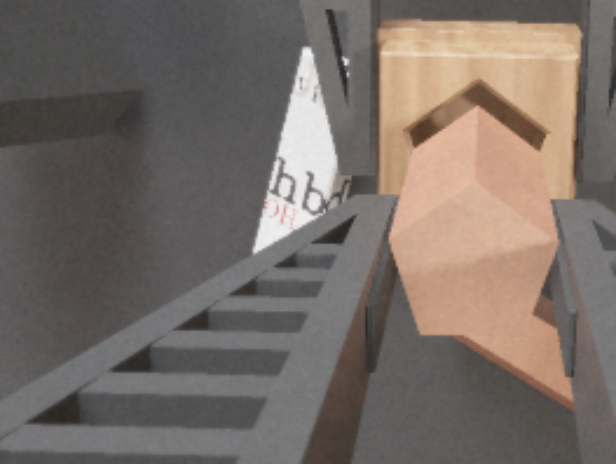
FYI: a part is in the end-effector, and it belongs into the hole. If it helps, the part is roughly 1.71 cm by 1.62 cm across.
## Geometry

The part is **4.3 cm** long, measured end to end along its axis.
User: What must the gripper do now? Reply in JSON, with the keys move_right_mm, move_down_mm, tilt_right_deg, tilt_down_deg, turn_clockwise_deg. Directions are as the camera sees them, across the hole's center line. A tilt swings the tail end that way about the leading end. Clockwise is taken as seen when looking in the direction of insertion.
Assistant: {"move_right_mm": 0.0, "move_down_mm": 0.0, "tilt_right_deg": 0, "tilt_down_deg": 0, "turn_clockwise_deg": 0}
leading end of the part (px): (476, 171)
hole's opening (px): (476, 155)
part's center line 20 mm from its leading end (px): (475, 209)
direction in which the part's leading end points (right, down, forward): [0.01, -0.29, 0.96]
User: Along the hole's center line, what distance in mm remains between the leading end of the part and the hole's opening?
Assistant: Hard to tell when looking along the axis: probably 8 to 26 mm. A side view would help.
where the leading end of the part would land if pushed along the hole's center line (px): (476, 155)
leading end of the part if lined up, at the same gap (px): (476, 171)
